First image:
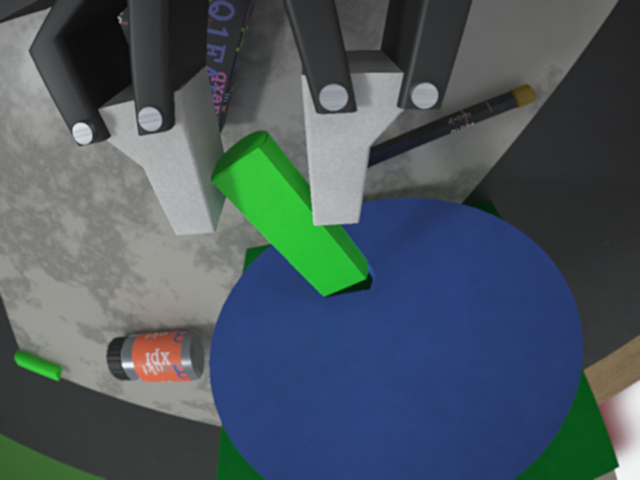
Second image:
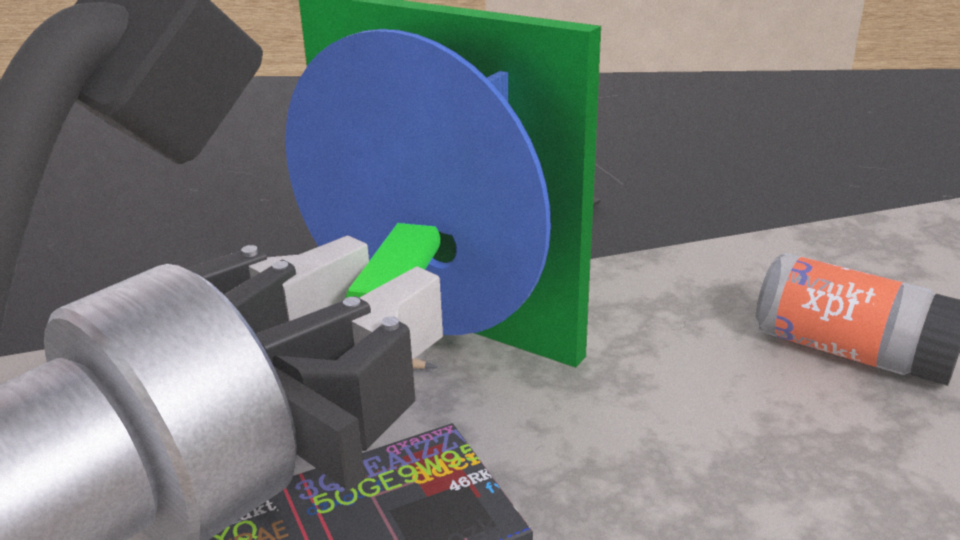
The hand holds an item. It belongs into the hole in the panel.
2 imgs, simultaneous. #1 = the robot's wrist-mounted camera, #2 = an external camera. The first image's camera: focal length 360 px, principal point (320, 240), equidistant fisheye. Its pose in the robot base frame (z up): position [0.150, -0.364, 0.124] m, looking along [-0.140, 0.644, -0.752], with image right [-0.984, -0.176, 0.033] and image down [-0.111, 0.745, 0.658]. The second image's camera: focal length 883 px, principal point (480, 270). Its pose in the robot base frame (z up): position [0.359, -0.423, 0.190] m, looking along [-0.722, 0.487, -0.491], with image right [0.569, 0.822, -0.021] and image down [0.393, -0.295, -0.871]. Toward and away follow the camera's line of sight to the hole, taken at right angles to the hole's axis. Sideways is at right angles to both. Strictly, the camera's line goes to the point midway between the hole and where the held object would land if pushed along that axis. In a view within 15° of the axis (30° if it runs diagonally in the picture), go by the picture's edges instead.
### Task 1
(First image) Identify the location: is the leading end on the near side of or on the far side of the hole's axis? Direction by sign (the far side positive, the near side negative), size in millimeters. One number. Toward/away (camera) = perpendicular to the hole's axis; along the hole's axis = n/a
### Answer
-7.2
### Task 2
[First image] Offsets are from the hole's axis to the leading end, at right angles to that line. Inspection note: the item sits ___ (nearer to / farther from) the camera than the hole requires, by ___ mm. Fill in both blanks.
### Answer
Nearer to, 7.2 mm
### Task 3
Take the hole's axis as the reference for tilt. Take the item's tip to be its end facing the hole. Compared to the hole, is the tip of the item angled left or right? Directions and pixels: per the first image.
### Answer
Right.
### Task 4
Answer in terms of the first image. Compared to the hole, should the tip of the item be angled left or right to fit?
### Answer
Left.
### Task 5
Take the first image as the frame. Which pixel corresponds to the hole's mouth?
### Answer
(346, 279)
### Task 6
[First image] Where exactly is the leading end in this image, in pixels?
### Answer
(343, 276)
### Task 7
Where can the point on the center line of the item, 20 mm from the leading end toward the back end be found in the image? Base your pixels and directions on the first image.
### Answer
(305, 231)
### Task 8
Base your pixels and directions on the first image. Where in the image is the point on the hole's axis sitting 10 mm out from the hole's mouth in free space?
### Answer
(340, 257)
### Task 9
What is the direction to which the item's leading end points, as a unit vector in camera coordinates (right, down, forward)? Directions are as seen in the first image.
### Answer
[0.53, 0.62, 0.59]
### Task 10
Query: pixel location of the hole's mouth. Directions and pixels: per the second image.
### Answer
(435, 244)
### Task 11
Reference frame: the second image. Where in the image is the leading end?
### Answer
(417, 236)
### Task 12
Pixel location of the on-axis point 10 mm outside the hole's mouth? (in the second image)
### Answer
(418, 256)
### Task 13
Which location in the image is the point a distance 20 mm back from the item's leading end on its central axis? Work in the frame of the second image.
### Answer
(398, 263)
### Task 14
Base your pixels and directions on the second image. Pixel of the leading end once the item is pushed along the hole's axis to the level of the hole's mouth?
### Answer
(433, 225)
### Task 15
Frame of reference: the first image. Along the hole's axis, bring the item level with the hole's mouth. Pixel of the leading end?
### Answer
(349, 297)
